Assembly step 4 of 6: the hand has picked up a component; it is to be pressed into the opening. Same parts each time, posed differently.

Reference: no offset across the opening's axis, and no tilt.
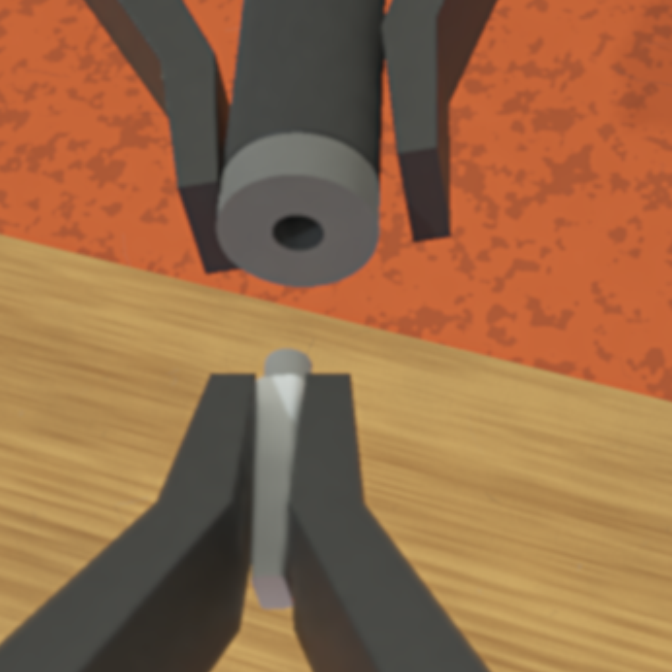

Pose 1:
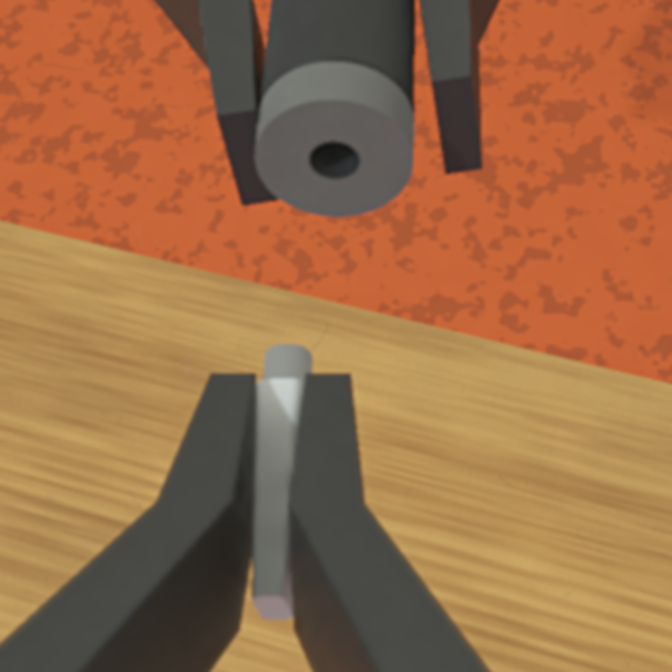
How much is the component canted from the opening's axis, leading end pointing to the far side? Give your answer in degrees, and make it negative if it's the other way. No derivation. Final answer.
-10
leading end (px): (289, 354)
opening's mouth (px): (334, 160)
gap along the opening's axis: 26.1 mm

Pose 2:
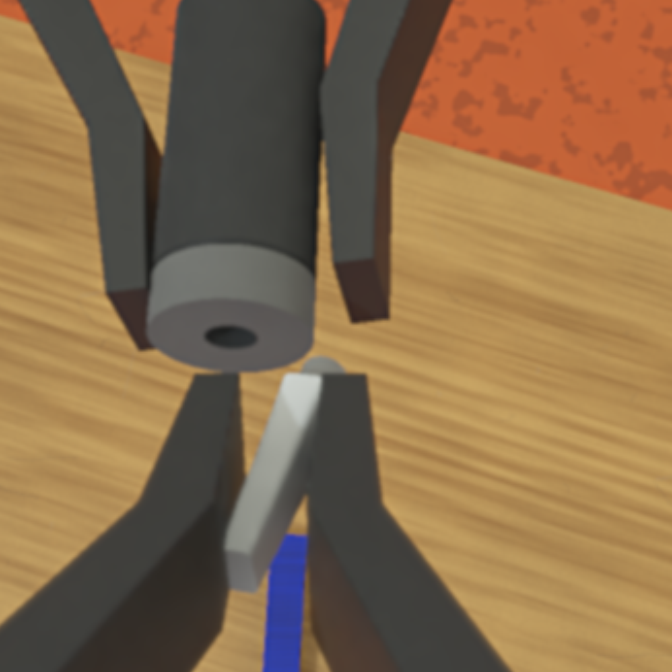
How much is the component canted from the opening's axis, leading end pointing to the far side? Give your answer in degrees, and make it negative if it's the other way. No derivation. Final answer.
20
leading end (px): (325, 372)
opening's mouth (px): (230, 337)
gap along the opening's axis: 5.7 mm

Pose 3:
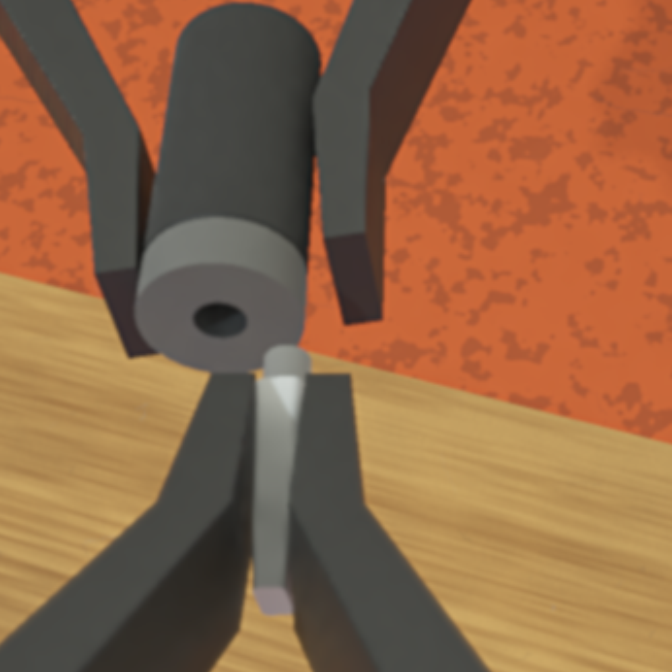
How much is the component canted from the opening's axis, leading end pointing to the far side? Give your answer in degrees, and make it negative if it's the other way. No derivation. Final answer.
-5
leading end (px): (288, 358)
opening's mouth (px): (220, 320)
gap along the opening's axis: 5.7 mm

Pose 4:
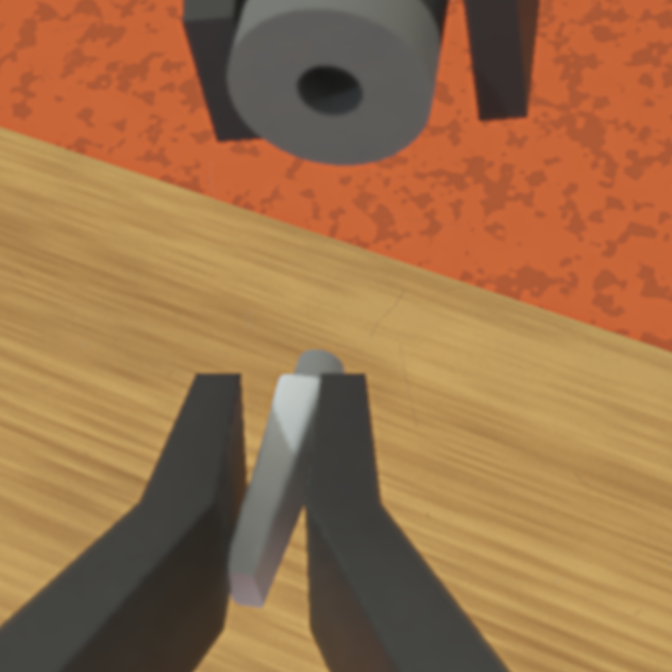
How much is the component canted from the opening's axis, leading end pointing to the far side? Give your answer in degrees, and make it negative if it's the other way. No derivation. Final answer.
-2
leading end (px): (322, 363)
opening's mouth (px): (329, 90)
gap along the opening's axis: 1.0 mm

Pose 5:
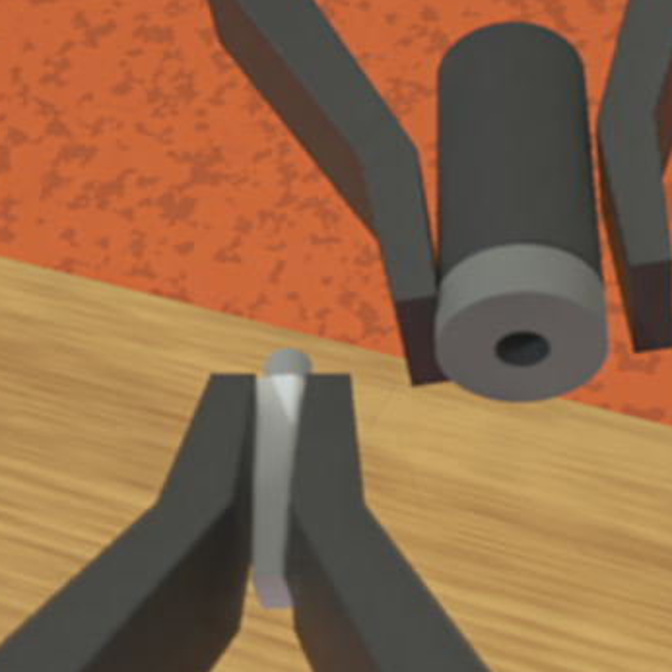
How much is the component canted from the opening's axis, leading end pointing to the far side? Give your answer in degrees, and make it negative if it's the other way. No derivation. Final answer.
0
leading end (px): (288, 363)
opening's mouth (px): (522, 349)
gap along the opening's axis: 1.4 mm

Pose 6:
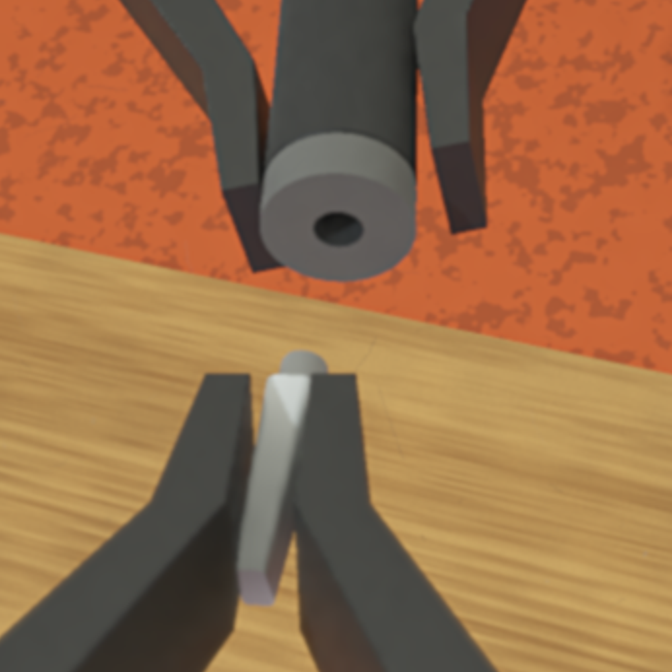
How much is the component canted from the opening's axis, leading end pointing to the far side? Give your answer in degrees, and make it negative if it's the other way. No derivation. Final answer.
1
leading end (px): (305, 365)
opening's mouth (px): (338, 229)
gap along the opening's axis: 22.2 mm
